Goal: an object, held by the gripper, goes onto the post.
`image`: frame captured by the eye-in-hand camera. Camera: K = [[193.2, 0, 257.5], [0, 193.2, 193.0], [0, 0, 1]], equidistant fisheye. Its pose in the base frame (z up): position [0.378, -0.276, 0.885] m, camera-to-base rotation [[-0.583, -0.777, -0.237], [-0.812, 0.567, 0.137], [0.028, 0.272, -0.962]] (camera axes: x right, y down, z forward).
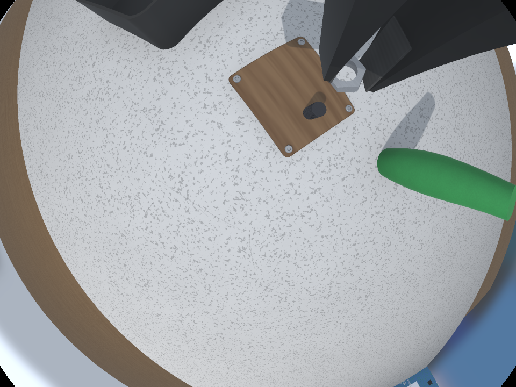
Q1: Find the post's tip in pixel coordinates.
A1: [319, 108]

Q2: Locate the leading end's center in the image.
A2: [344, 76]

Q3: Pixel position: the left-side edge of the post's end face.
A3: [312, 108]

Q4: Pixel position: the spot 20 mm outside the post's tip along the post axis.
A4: [332, 103]

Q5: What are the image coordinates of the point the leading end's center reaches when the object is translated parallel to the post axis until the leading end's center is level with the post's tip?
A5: [320, 91]

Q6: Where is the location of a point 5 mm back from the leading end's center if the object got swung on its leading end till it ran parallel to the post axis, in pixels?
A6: [349, 73]

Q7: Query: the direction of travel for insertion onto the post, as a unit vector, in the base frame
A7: [0.00, 0.00, -1.00]

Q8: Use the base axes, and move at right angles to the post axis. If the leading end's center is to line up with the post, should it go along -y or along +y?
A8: +y

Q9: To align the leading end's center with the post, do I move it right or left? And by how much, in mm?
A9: left, 1 mm

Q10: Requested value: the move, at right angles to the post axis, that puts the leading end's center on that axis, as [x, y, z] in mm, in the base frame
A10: [-8.7, 7.1, 0.0]

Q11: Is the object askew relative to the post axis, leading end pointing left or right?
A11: right

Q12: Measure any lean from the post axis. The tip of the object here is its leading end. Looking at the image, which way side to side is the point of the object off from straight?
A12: Right

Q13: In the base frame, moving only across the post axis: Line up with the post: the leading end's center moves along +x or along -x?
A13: -x

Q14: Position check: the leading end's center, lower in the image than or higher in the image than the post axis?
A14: higher

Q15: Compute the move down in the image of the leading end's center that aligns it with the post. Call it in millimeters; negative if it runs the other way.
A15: 11
